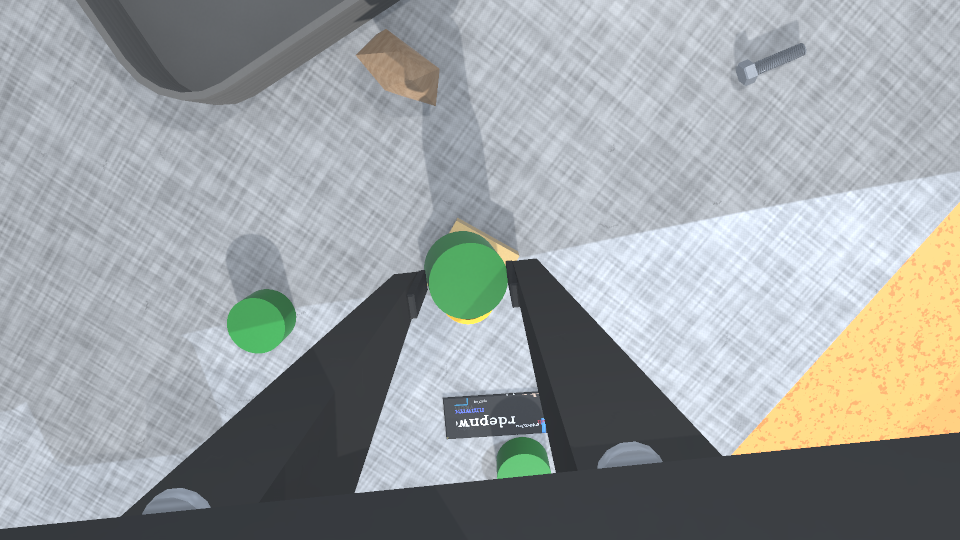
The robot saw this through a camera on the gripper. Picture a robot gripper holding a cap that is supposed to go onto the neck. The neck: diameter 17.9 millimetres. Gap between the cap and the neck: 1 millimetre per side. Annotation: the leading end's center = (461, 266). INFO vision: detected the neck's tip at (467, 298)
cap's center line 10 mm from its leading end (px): (466, 276)
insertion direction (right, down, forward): [0.00, -0.22, 0.98]
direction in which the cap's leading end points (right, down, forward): [-0.19, -0.30, 0.94]
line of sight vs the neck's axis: 15°
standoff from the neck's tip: 4.5 mm
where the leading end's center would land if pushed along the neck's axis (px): (461, 263)

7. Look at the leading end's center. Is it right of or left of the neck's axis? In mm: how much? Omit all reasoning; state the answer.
2.0 mm left

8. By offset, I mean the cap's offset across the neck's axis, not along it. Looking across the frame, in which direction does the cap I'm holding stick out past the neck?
To the left.

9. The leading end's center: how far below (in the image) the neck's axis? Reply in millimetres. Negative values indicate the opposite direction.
-11.2

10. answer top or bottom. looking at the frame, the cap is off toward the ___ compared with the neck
top

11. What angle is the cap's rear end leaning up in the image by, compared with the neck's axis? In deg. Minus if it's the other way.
-5

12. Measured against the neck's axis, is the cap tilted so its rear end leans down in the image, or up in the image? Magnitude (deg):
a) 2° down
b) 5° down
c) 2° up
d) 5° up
b

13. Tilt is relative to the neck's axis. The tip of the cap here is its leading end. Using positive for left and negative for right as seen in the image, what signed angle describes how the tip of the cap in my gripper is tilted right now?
11°
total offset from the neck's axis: 11.4 mm
